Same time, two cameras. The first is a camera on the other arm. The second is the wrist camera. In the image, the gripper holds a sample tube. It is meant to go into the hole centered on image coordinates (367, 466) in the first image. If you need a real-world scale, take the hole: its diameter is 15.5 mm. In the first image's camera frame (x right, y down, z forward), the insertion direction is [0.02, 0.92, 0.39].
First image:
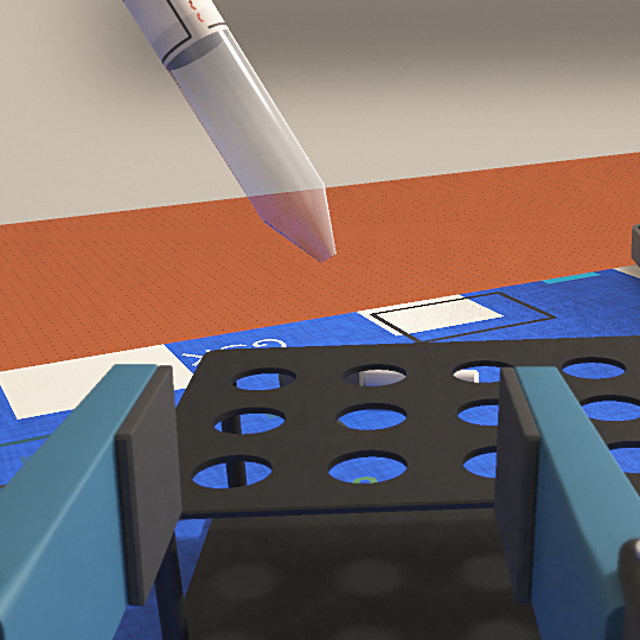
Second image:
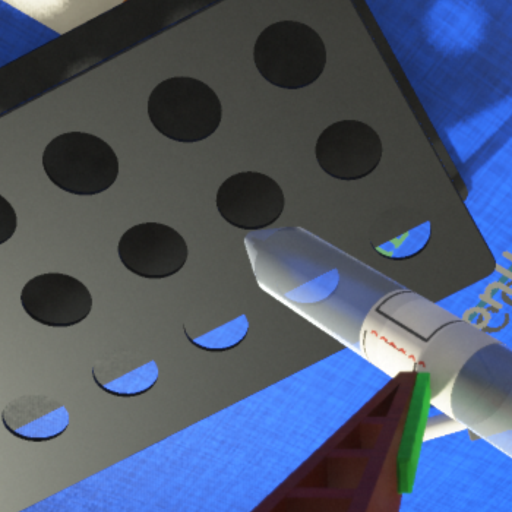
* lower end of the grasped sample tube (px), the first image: x=328, y=258
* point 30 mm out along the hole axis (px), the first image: x=359, y=316
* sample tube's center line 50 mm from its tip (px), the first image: x=182, y=25
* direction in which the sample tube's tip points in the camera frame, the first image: [0.52, 0.83, 0.19]
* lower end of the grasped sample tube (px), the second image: x=252, y=239
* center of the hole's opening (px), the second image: x=185, y=110
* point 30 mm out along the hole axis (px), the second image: x=176, y=171
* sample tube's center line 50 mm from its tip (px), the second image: x=412, y=339
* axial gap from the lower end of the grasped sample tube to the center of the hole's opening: 36.9 mm
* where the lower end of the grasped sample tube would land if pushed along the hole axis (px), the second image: x=252, y=158
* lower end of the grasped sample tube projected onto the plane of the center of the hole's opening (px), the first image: x=340, y=433

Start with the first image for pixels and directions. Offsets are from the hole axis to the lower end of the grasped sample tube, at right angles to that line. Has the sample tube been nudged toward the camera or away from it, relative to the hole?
Away from it

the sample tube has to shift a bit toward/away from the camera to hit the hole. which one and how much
toward, 17.2 mm

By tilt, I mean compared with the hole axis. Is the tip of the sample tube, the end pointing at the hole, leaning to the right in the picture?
Yes

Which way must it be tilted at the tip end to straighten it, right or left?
left

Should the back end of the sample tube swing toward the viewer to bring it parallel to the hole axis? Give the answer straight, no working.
yes

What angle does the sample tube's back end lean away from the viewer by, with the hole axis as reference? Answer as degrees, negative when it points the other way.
13
